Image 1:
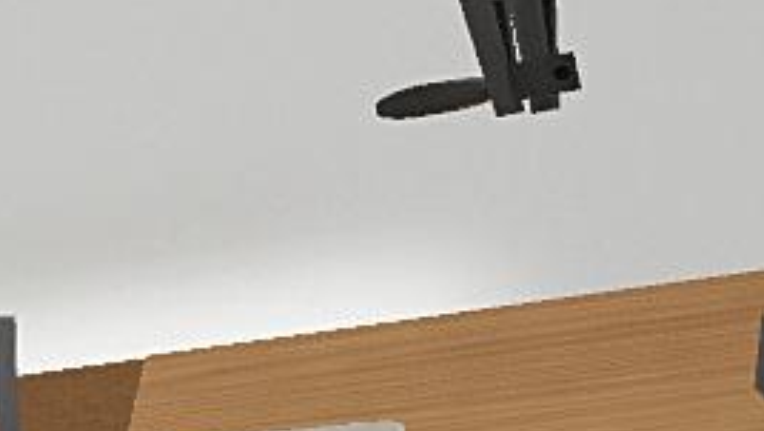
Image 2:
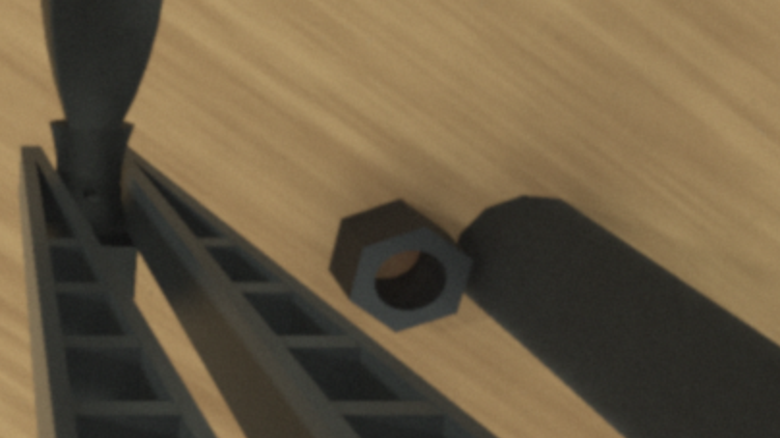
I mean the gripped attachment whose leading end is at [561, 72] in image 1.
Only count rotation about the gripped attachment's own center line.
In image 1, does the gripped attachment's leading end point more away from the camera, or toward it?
toward

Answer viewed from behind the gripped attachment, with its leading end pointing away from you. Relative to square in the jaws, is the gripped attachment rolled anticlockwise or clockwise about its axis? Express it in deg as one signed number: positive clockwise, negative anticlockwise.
3
